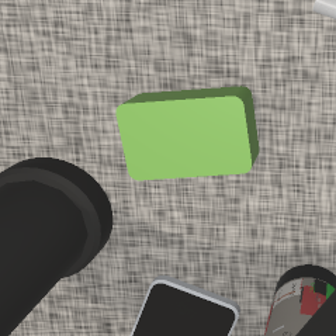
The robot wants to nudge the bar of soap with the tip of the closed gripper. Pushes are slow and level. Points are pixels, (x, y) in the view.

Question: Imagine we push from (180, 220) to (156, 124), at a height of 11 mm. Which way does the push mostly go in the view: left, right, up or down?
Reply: up

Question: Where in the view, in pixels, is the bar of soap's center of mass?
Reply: (191, 132)

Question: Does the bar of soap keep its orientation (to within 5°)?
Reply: No
